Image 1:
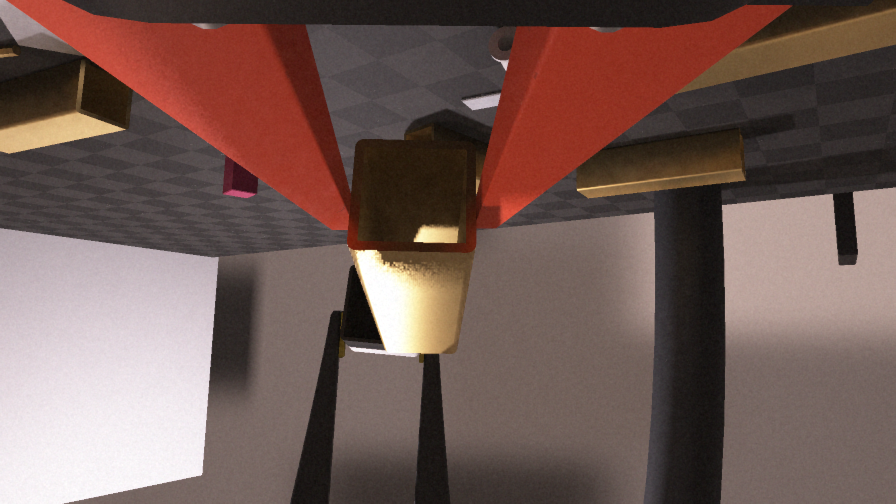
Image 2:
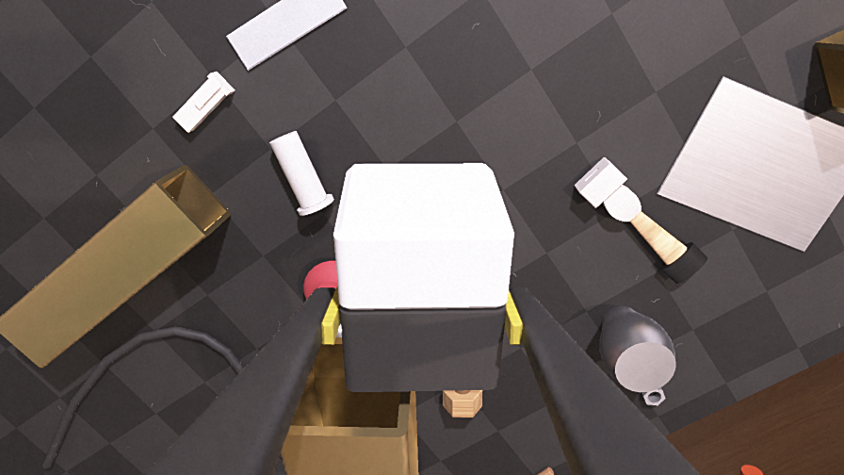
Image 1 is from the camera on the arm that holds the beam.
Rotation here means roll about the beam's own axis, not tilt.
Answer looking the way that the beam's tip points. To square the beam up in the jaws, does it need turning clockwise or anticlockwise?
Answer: anticlockwise
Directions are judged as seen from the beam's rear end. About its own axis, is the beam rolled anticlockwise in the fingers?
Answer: no
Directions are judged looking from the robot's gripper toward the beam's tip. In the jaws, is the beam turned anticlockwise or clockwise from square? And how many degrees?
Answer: 2.8° clockwise
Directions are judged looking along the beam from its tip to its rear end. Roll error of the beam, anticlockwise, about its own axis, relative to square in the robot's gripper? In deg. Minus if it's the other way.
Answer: +2.8
